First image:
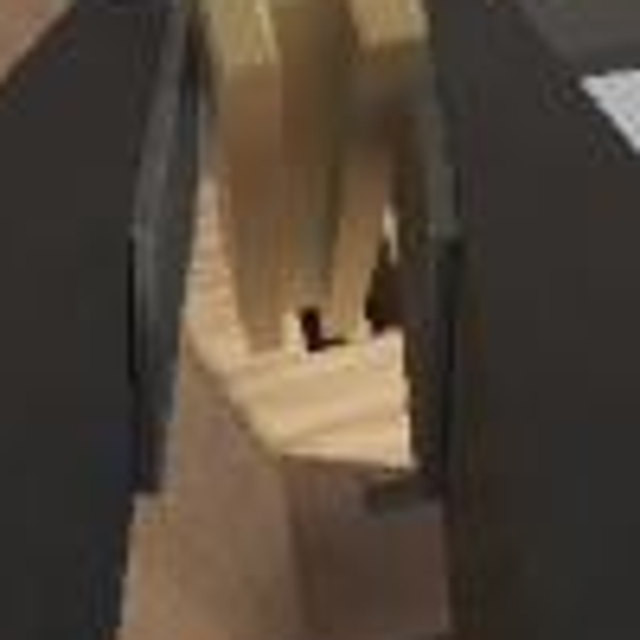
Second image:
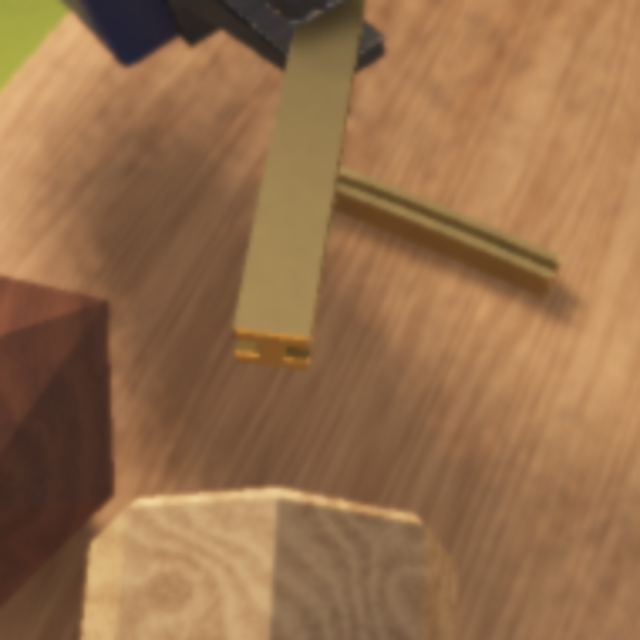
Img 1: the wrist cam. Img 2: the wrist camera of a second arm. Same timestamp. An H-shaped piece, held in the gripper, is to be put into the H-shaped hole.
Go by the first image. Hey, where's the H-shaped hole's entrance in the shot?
(345, 287)

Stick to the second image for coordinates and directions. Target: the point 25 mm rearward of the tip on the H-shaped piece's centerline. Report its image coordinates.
(298, 196)

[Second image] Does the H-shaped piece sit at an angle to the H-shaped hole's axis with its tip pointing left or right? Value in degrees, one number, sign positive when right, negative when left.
-5.3

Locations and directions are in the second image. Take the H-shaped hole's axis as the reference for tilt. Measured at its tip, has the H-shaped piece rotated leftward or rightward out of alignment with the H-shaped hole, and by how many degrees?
Leftward, 5.3°

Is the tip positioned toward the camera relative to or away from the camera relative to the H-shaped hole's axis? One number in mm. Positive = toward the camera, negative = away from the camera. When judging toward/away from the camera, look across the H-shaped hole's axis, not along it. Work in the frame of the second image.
-6.9

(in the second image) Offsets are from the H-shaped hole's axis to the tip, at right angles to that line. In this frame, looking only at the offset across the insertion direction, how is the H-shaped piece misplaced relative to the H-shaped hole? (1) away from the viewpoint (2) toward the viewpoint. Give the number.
1

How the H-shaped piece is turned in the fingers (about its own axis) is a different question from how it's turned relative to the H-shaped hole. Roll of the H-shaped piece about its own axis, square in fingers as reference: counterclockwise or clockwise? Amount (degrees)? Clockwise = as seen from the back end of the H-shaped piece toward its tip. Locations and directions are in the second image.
counterclockwise, 15.2 degrees

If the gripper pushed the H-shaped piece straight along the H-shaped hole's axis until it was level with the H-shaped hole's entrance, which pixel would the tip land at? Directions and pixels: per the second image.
(257, 562)

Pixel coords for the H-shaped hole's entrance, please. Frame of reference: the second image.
(268, 548)

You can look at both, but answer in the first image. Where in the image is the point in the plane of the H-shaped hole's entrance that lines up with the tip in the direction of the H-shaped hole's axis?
(284, 316)

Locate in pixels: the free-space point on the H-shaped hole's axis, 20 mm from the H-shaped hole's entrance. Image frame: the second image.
(278, 388)

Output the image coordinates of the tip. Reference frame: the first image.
(290, 291)

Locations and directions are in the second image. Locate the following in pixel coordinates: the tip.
(271, 351)

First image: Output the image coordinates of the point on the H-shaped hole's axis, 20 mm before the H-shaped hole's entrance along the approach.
(356, 267)
